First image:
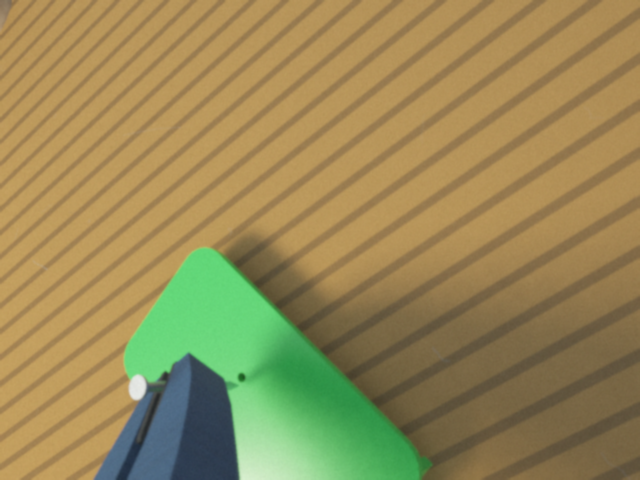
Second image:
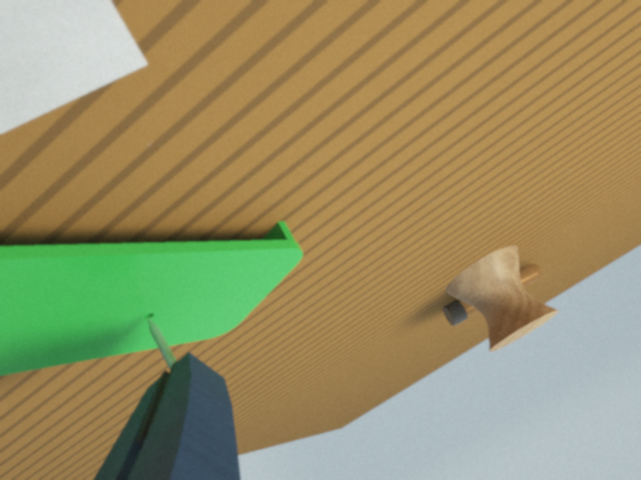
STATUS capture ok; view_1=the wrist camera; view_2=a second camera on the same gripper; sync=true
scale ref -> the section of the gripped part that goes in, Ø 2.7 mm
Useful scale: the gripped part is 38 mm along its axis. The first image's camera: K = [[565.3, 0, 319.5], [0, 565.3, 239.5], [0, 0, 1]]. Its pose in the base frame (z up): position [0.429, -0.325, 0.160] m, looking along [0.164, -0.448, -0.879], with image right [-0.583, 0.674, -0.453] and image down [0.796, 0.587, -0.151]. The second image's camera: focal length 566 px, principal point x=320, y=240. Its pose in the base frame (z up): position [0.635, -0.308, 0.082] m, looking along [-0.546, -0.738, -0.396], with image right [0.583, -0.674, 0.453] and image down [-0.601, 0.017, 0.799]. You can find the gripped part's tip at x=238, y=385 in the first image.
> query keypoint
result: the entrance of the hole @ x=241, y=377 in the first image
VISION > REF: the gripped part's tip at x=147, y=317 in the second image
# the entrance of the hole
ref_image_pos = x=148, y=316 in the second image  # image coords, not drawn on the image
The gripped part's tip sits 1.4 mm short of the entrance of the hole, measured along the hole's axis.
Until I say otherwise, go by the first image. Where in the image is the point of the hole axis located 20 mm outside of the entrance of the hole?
x=199, y=382

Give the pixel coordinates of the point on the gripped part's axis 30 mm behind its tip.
x=162, y=386

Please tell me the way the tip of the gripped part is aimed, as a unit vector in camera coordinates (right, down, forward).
[0.54, 0.20, 0.82]

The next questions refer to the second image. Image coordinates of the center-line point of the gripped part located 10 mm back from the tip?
x=163, y=347

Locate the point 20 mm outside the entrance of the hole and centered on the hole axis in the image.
x=173, y=378

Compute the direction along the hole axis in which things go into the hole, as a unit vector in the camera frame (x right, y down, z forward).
[-0.45, -0.80, 0.40]

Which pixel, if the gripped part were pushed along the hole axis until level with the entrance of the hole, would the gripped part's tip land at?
x=146, y=313

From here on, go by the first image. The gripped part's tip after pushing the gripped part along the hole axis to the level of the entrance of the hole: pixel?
x=241, y=385

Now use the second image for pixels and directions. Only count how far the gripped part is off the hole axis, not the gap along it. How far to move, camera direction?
2 mm away from the camera.

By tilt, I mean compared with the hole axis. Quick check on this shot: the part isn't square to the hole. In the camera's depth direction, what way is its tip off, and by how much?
Toward the camera, 3°

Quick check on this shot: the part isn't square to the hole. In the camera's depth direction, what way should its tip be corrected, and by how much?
Away from the camera, 3°

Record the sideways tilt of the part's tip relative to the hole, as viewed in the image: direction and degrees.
Left, 6°

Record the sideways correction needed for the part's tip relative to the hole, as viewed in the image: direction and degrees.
Right, 6°
